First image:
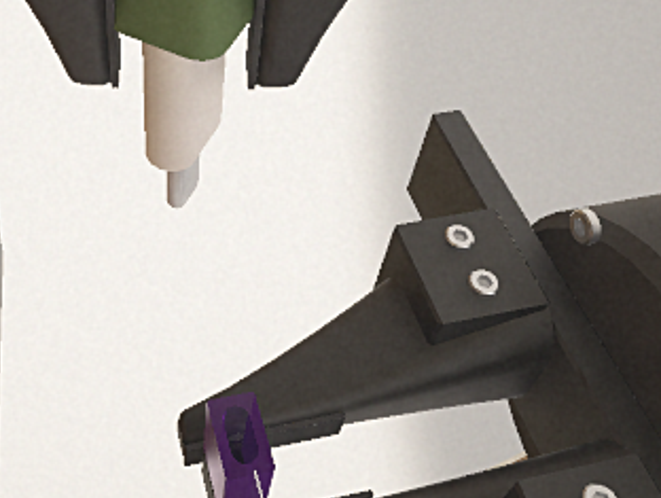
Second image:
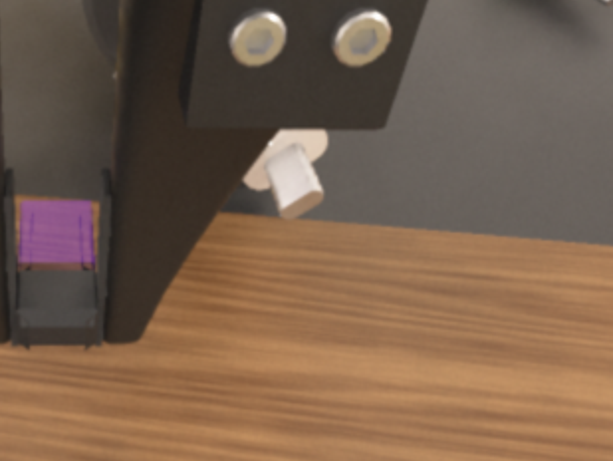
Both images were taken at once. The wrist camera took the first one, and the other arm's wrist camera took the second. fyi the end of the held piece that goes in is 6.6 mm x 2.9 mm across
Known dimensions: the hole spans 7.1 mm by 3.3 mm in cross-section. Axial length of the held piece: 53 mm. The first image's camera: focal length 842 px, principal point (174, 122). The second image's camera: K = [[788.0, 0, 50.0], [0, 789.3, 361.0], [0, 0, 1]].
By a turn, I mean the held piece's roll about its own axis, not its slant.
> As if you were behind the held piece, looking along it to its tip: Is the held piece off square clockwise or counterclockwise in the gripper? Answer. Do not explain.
clockwise
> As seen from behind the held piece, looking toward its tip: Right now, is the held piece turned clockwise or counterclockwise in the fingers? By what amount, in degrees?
clockwise, 28°
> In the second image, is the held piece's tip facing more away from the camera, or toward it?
toward
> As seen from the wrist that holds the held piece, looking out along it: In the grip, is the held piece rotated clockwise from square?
yes
